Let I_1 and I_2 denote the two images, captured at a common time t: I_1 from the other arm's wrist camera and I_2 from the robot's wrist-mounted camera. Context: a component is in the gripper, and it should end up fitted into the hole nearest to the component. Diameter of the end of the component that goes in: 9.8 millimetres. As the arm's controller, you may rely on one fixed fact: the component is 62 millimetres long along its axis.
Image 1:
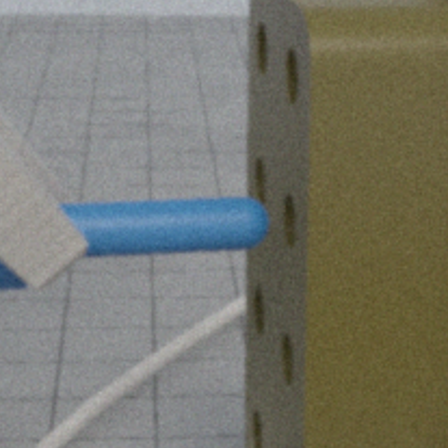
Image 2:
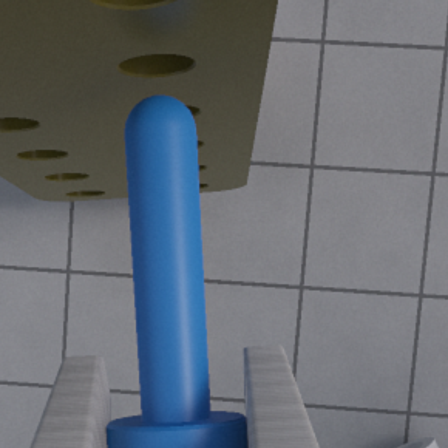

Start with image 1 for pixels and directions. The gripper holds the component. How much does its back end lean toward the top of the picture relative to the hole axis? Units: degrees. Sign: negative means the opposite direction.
0
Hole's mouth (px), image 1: (289, 221)
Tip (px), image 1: (268, 222)
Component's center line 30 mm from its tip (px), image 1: (104, 229)
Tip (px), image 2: (158, 96)
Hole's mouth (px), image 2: (156, 66)
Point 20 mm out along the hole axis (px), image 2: (165, 217)
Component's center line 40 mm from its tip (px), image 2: (174, 390)
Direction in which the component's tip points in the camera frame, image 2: [-0.06, -0.99, -0.11]
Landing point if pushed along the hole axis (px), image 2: (156, 66)
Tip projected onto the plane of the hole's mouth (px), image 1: (289, 221)

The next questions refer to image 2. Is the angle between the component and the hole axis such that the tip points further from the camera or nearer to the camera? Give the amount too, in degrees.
0°
